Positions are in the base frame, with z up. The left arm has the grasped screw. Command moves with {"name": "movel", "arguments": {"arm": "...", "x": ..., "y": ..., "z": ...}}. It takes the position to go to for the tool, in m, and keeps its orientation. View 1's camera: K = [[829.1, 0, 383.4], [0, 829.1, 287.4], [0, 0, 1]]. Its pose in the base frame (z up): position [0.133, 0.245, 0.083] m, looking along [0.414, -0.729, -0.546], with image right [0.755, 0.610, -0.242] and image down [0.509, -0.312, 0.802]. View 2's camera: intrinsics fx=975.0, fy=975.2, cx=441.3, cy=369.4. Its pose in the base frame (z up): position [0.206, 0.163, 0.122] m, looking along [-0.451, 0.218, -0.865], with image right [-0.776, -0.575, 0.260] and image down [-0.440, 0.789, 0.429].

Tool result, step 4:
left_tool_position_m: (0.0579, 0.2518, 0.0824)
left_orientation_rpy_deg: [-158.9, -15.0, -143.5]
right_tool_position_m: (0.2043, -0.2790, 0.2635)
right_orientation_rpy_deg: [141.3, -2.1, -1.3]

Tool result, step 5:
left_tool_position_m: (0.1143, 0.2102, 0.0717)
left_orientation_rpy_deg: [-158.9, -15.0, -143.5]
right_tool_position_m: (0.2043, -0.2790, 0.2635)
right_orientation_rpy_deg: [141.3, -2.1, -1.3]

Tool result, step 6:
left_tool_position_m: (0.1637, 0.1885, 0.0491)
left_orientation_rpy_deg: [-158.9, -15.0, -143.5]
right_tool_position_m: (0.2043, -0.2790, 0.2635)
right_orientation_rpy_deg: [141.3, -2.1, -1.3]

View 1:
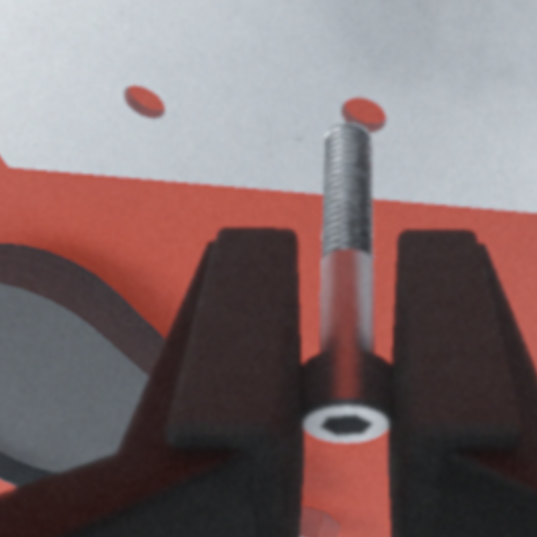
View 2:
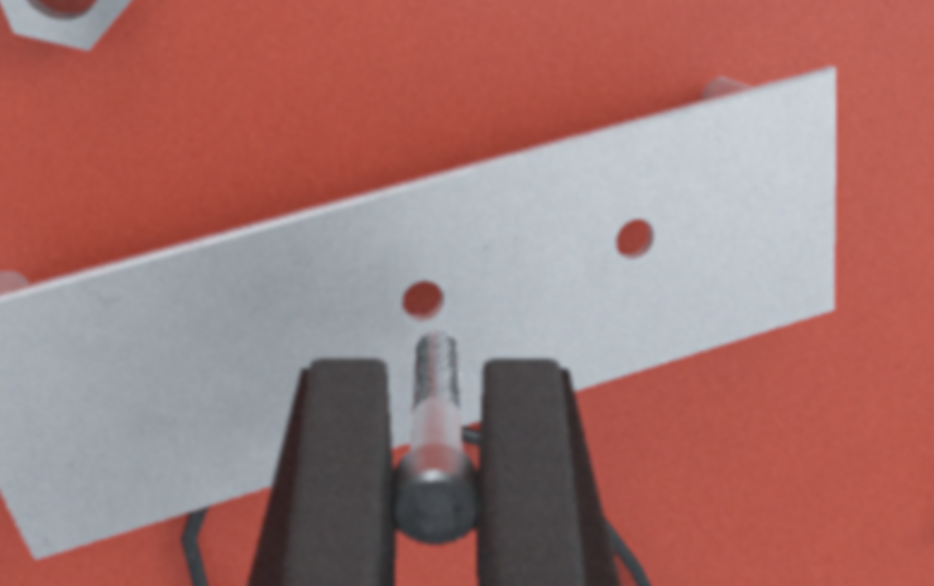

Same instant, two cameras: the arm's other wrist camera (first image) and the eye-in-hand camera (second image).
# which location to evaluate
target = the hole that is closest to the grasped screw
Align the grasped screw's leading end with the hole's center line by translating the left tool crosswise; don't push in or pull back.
{"name": "movel", "arguments": {"arm": "left", "x": 0.1655, "y": 0.1859, "z": 0.0491}}
